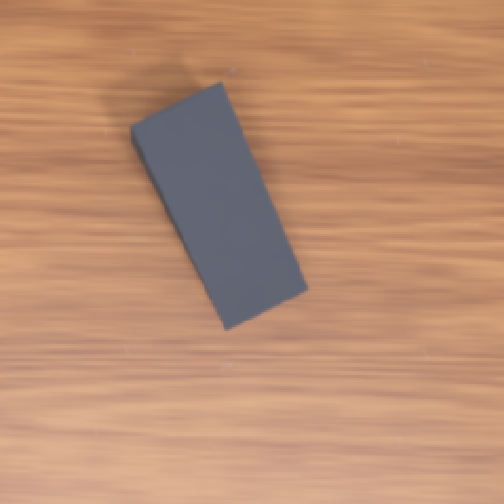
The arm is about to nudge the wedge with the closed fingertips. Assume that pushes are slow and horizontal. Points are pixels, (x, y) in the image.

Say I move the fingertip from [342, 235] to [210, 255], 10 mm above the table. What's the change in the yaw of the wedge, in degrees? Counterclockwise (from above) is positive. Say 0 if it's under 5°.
-39
